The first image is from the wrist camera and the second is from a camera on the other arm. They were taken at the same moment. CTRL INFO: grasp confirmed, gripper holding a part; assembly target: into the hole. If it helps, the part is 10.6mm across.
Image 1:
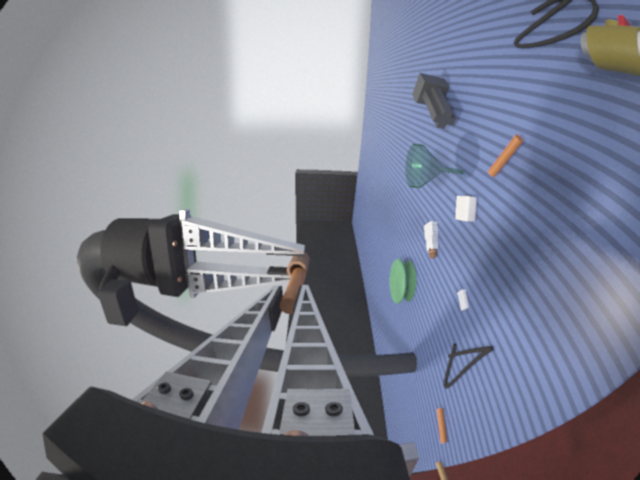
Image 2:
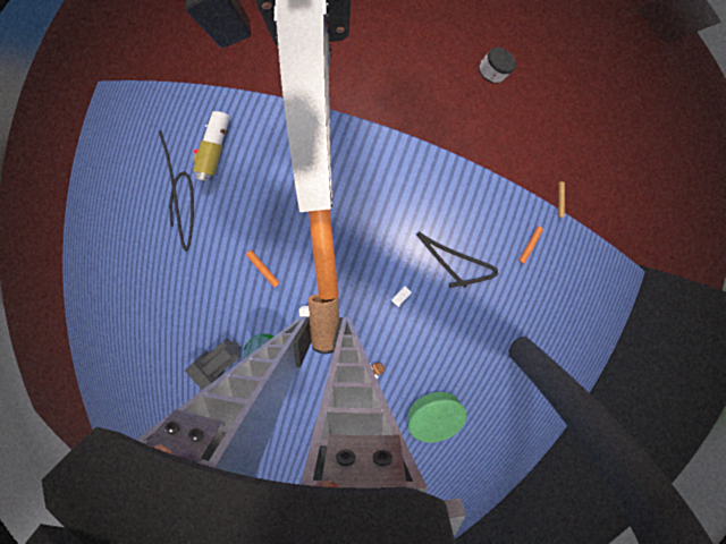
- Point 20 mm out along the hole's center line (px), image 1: (293, 281)
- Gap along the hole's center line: 0.001 m
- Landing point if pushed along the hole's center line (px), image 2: (329, 297)
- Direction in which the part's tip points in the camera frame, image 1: [0.01, -0.17, 0.99]
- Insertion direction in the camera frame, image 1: [0.03, -0.25, 0.97]
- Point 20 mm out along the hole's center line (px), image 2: (321, 261)
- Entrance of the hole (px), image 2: (323, 298)
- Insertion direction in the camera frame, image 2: [-0.01, 0.97, 0.25]
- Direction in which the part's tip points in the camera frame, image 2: [0.08, 0.97, 0.23]
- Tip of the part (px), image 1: (299, 274)
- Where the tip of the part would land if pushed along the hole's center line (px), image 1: (299, 273)
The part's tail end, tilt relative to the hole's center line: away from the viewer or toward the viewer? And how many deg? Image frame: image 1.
5 deg toward
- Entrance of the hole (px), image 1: (296, 270)
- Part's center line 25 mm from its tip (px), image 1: (295, 285)
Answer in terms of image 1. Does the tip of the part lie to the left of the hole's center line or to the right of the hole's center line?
Right
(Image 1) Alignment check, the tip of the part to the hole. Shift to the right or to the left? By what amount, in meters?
0.003 m left
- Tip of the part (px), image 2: (328, 295)
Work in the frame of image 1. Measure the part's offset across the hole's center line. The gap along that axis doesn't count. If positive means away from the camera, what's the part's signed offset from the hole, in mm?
+2 mm
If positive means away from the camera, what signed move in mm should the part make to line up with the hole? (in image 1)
-2 mm
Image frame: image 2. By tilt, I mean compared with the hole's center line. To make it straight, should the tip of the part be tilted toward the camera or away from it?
The tip should be tilted 2° away from the camera.
